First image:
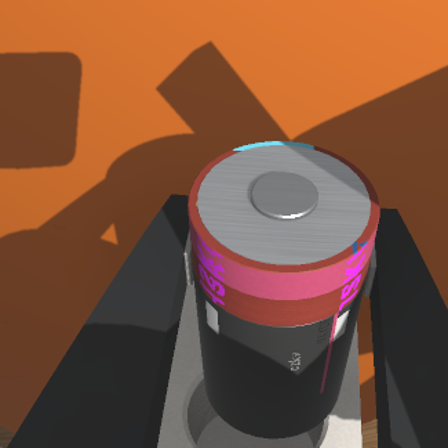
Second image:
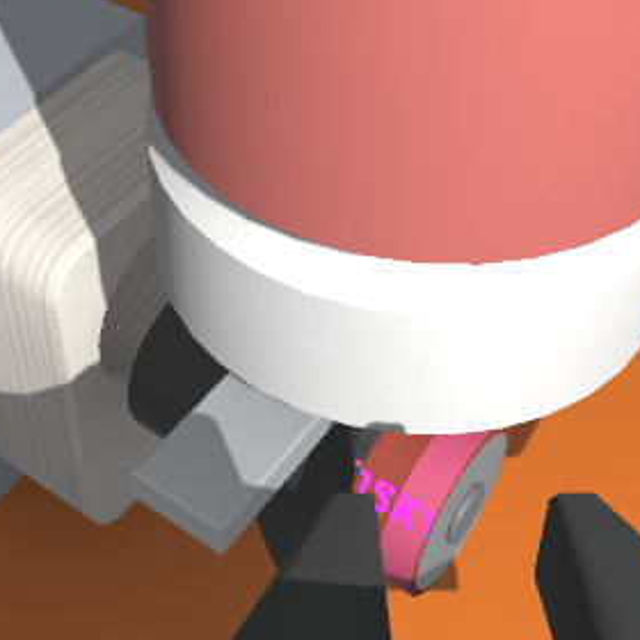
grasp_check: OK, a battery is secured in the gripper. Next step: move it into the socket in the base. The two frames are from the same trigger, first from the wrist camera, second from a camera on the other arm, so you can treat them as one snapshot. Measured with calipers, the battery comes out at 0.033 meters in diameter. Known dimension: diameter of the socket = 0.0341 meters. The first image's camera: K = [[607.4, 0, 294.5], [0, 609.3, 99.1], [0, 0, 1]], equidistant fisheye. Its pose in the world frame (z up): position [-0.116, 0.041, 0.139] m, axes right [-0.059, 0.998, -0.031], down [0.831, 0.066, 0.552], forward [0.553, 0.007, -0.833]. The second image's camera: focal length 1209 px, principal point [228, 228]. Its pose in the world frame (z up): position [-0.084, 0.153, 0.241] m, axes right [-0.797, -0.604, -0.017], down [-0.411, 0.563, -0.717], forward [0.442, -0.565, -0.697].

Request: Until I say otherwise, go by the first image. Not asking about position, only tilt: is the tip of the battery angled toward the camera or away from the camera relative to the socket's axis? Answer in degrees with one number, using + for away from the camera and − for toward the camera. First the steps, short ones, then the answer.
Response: Tip at [272, 379]
50 mm back along its center line: [281, 242]
If it were straight, that would be at [281, 242]
The difference has a component of 0.0 px away from the camera
At about 3.98 px/mm, that's 0.0 / 3.98 = 0.0 mm
Its tail end leans asin(0.0 / 50) = 0° that way
Answer: 0

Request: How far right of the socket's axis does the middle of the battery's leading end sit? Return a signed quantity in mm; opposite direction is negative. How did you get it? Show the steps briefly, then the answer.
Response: Tip at [272, 379], socket at [255, 412]
Gap along the axis ≈ 7.6 mm
Pushed straight in, it lands at [271, 394]
Its miss has a component of 15.2 px right
Scale that way ≈ 4.02 px/mm
Offset = 15.2 / 4.02 = 3.8 mm
Answer: +3.8

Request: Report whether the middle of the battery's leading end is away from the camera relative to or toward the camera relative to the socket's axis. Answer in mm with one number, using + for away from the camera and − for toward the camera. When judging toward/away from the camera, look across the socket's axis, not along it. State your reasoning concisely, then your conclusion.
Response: The first image: tip at [272, 379], socket at [255, 412]
The second image: tip at [182, 347], socket at [161, 299]
Let g be the gap along the axis, d the offset away from the first image's camera, and s the offset to the right in the first image
s ≈ 3.8 mm
In the first image it looks 8.4 mm out along the axis: 0.45 g + 0.89 d - 0.02 s = 8.4
In the second image it looks 8.0 mm out along the axis: 0.89 g + 0.39 d - 0.25 s = 8.0
Solving: g = 7.6 mm, d = 5.7 mm
Answer: +5.7
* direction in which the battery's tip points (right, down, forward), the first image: [-0.06, 0.83, 0.55]
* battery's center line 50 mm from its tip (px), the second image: [406, 478]
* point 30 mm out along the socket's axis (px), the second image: [289, 371]
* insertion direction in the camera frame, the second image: [-0.80, -0.41, 0.44]
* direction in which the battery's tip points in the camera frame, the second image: [-0.80, -0.41, 0.44]
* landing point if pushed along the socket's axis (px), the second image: [151, 330]

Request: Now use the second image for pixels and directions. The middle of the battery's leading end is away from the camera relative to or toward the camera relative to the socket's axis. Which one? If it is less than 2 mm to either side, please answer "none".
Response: away

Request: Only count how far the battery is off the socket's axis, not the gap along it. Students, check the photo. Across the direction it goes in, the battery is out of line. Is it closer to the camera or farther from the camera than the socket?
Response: Farther

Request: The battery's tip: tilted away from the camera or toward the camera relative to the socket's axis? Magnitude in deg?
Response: 0 degrees
